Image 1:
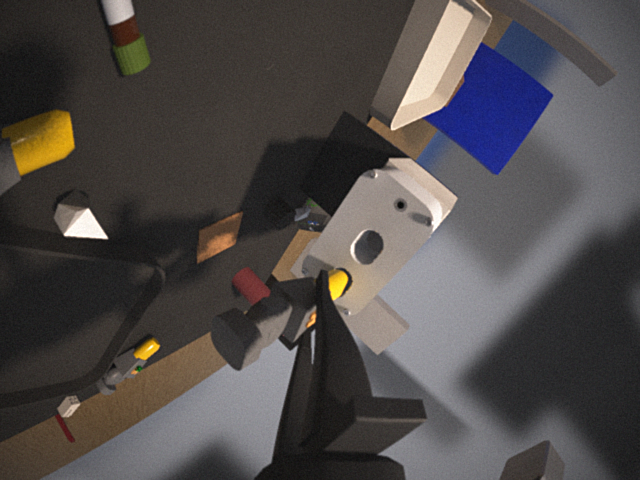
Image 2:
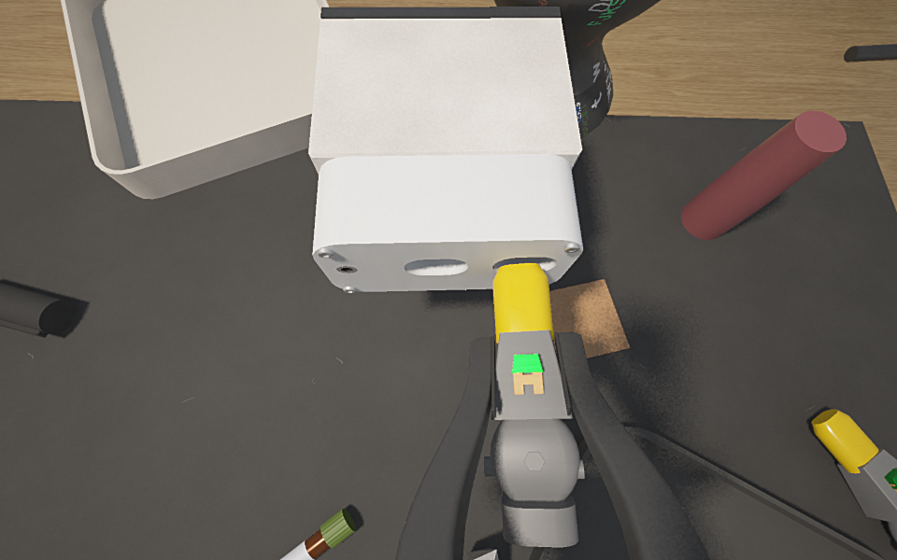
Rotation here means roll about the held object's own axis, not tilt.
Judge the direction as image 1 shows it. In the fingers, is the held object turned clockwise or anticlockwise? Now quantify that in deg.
0 deg
